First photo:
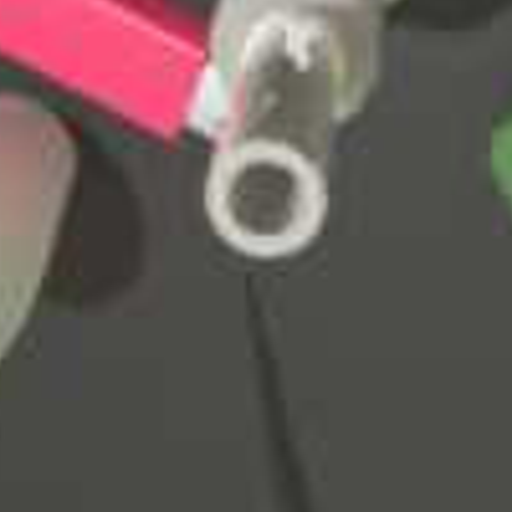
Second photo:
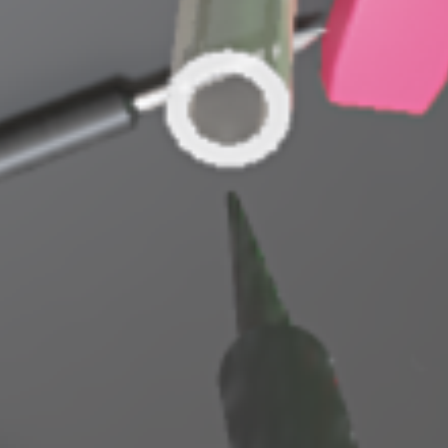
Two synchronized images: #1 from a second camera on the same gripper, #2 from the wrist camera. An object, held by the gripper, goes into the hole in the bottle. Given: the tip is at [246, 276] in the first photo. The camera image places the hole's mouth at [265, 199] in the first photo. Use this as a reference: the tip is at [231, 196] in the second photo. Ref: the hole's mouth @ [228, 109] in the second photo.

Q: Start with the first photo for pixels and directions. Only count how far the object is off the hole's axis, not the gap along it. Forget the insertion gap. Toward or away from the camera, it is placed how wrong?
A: Too far away from the camera

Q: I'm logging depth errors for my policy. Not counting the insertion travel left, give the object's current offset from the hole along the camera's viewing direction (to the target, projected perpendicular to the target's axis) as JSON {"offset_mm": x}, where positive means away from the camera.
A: {"offset_mm": 1}

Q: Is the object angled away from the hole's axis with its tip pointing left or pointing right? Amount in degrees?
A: 10° left

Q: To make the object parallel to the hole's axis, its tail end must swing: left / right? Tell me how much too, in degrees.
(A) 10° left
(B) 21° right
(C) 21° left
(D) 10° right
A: A

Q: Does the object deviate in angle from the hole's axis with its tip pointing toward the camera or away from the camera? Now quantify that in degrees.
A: 5° toward

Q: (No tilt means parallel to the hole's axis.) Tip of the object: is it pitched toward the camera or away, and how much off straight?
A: Toward, 5°
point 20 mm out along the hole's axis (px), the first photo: [251, 268]
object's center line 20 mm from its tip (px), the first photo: [264, 383]
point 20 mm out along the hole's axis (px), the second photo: [220, 193]
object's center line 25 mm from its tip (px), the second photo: [250, 273]
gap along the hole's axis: 20 mm
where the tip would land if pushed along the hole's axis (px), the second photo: [238, 113]
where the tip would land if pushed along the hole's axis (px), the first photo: [260, 208]

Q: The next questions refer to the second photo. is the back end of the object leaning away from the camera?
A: no

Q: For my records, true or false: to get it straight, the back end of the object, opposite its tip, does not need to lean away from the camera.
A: False
